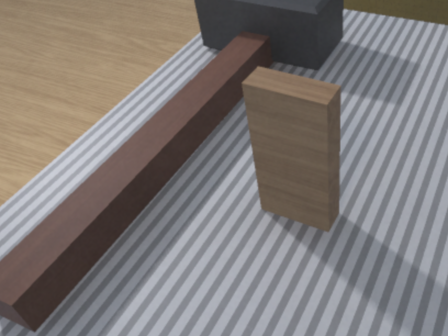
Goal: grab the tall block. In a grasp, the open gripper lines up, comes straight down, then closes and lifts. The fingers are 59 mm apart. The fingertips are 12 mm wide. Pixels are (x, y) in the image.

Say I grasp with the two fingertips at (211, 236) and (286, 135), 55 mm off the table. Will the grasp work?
No
